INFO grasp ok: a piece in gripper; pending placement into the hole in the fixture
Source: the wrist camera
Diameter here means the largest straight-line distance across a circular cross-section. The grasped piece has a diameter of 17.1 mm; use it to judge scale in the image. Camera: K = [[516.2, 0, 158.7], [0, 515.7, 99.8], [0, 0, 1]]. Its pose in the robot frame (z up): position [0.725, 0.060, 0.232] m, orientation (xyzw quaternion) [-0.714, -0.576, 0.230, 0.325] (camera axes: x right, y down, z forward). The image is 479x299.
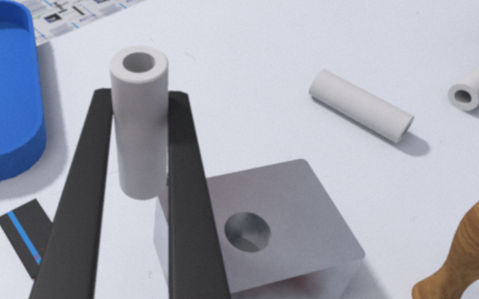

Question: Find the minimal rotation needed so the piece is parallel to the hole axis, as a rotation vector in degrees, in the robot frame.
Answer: [-3, 1, 0]
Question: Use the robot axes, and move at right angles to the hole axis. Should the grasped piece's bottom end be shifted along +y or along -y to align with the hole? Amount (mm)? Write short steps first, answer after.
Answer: Move right ≈ 40.9 mm, along [0.41, 0.91, 0.00]
Move to the far side ≈ 0.1 mm, along [-0.91, 0.41, 0.00]
y: 40.9 × 0.91 + 0.1 × 0.41 = 37.3 mm
Answer: +y, 37.3 mm
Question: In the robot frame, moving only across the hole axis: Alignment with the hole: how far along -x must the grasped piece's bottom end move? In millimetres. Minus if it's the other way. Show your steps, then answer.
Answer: Move right ≈ 40.9 mm, along [0.41, 0.91, 0.00]
Move to the far side ≈ 0.1 mm, along [-0.91, 0.41, 0.00]
x: 40.9 × 0.41 + 0.1 × -0.91 = 16.7 mm
Answer: -16.7
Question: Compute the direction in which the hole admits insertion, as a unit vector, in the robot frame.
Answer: [0.00, 0.00, -1.00]
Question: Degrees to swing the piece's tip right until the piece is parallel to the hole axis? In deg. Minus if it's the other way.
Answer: -3
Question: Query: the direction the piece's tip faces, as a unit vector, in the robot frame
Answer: [0.01, 0.04, -1.00]
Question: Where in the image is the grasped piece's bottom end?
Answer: [142, 180]
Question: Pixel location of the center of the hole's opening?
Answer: [247, 231]
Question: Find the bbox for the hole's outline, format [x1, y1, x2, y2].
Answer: [224, 211, 271, 252]
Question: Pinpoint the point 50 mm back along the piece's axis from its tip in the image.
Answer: [139, 75]
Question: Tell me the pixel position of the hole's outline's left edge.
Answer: [224, 227]
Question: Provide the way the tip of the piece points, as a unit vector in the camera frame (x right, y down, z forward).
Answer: [0.00, 0.73, 0.68]
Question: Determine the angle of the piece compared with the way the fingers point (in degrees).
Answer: 90 deg
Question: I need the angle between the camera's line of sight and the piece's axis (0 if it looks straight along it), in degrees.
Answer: 38 deg
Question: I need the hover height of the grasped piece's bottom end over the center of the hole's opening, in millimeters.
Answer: 19.4 mm
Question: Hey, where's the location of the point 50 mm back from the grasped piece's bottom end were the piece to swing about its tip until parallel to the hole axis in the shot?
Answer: [147, 75]
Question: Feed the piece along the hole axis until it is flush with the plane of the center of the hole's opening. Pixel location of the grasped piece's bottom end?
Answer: [141, 211]
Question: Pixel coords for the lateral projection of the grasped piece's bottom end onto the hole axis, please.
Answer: [256, 201]
